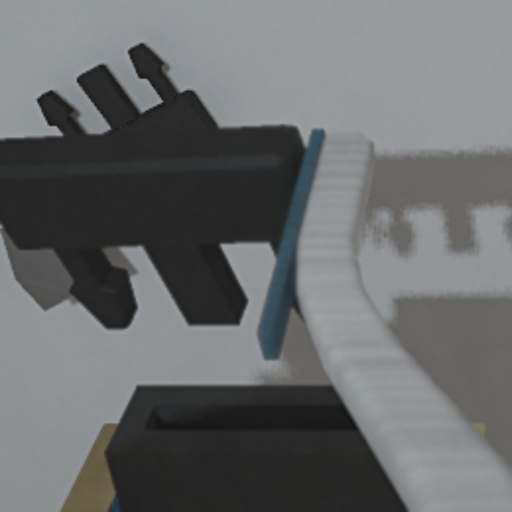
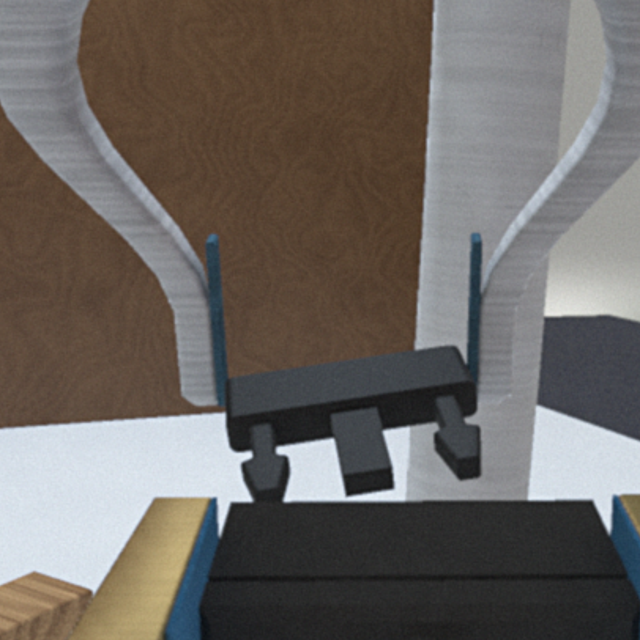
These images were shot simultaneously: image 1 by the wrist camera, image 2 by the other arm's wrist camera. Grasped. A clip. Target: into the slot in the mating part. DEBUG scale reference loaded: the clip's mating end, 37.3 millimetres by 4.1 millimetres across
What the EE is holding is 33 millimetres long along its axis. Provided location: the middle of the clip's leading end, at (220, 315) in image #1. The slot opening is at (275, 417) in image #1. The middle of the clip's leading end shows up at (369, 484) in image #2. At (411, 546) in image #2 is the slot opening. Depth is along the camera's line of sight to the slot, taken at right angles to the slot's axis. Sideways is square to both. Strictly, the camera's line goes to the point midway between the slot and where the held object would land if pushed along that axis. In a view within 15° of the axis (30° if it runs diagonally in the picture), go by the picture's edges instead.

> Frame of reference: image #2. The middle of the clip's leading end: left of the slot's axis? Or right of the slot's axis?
Left
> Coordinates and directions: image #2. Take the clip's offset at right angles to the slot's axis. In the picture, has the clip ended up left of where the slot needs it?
Yes
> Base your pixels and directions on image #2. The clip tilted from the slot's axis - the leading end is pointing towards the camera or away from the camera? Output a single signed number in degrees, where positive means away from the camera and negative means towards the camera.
11
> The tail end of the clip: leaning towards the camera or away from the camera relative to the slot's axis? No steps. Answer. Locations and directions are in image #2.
Towards
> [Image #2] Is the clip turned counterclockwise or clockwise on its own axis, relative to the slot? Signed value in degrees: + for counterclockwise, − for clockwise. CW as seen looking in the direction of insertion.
-6
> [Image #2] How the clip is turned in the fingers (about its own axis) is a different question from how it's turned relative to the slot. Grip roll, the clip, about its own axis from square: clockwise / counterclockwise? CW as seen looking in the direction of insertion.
Clockwise
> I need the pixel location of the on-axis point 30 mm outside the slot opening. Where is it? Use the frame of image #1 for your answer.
(249, 256)
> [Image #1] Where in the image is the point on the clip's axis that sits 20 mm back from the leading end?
(167, 218)
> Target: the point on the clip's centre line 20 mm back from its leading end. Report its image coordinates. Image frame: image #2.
(352, 413)
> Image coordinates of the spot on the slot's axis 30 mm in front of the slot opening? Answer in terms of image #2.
(404, 455)
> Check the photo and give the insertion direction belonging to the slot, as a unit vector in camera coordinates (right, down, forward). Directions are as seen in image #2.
[0.00, 0.23, -0.97]
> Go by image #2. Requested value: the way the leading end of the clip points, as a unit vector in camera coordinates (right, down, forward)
[0.14, 0.41, -0.90]
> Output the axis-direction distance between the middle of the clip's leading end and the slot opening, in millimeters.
20
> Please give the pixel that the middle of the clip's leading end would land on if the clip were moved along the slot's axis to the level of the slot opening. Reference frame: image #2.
(369, 547)
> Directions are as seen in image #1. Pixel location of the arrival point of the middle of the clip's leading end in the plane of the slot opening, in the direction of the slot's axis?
(239, 417)
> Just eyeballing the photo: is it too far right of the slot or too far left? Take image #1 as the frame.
It's too far left.
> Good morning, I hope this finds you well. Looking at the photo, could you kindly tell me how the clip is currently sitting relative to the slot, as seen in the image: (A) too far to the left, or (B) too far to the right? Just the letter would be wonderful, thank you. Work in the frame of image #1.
A
